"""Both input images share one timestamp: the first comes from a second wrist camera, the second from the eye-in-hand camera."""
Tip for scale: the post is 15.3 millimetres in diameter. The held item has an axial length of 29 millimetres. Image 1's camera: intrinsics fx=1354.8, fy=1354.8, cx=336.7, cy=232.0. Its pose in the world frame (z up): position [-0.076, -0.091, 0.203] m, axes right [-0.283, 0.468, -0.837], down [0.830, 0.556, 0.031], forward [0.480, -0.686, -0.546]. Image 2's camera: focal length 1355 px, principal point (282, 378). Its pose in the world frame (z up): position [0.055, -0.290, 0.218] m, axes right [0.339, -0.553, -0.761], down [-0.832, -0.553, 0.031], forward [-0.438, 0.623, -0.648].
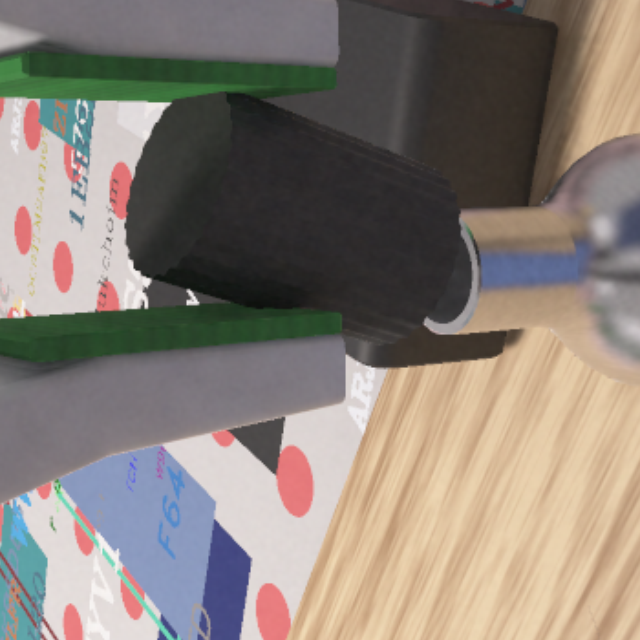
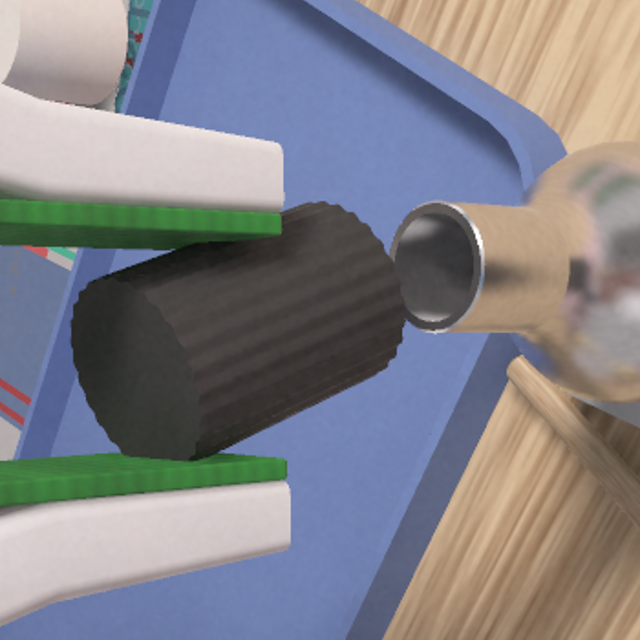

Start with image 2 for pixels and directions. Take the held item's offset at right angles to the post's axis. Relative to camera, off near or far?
Far
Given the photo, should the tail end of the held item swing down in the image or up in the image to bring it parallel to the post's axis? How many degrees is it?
18 degrees up
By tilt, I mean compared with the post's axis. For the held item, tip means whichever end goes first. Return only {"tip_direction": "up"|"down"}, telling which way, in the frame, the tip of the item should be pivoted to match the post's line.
{"tip_direction": "down"}
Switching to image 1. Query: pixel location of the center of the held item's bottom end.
(399, 254)
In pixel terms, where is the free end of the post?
(439, 272)
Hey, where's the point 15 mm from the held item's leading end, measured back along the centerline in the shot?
(290, 217)
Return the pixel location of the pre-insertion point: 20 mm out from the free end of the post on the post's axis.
(298, 280)
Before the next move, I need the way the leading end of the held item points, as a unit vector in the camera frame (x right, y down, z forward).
[0.80, 0.28, 0.53]
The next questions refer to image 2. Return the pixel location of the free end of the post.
(432, 267)
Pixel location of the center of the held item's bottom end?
(335, 291)
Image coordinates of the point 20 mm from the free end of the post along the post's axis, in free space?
(302, 262)
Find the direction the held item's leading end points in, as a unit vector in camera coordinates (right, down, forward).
[0.72, -0.33, 0.61]
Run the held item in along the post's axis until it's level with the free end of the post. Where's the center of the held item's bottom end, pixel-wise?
(398, 292)
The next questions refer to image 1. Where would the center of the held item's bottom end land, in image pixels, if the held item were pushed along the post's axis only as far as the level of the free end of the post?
(468, 251)
